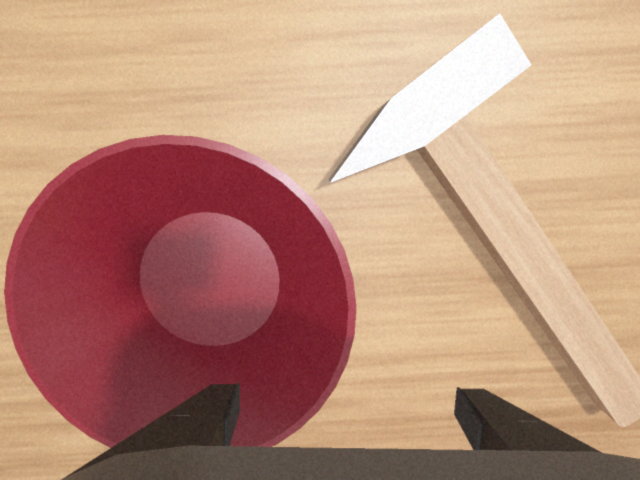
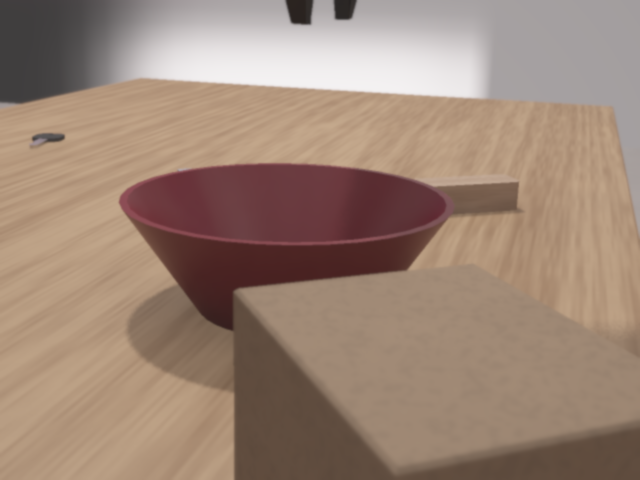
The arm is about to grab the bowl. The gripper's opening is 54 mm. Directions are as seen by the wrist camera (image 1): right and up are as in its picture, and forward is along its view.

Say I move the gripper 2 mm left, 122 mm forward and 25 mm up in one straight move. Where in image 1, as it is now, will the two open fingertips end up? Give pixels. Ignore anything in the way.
(280, 266) and (379, 268)

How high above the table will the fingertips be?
1 mm

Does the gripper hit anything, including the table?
Yes
